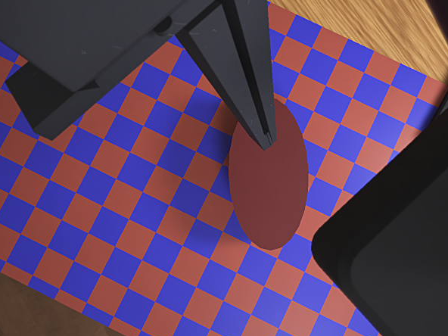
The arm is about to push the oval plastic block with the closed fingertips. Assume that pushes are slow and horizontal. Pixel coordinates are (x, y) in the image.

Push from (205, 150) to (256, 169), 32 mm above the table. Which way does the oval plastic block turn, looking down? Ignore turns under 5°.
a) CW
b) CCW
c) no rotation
c
